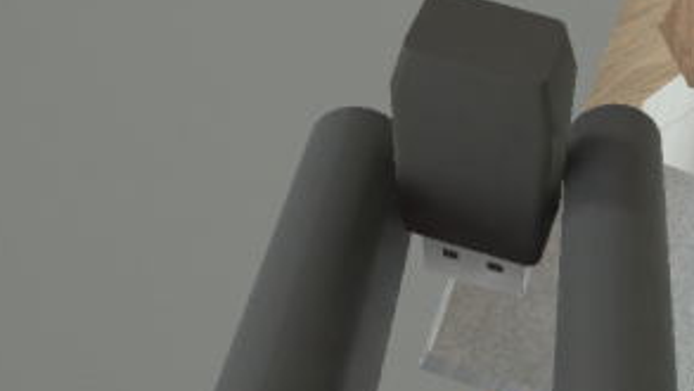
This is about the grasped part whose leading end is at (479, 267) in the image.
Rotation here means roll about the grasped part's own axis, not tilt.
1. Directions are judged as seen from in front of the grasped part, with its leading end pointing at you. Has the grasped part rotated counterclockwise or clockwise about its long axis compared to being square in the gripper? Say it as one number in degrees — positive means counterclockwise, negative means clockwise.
15.4

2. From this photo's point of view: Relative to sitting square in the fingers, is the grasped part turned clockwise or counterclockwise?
clockwise
